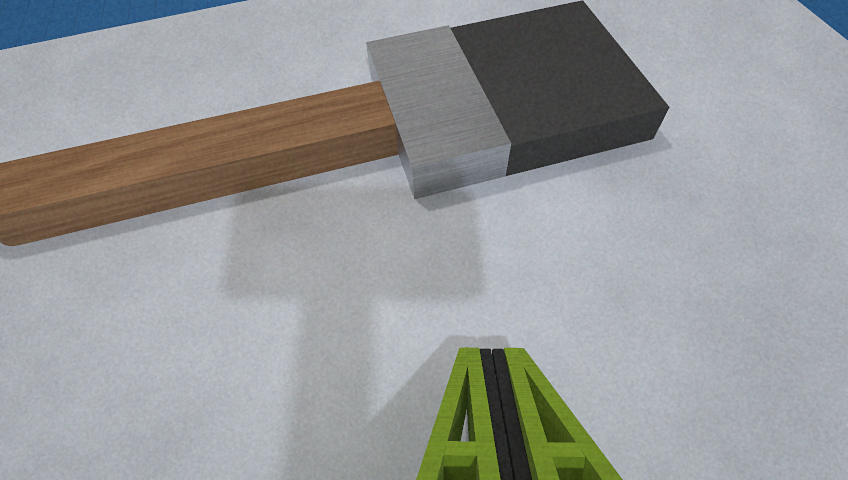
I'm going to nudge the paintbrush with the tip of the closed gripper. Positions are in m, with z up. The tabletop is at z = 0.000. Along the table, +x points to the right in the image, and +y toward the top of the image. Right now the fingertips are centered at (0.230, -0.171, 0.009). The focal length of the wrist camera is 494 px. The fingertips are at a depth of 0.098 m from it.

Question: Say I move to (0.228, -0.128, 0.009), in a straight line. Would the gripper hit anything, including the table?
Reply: No

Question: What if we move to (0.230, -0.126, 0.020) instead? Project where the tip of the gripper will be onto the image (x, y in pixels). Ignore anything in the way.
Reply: (480, 155)

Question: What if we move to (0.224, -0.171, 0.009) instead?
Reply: (455, 365)

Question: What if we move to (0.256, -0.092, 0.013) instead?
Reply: (562, 81)
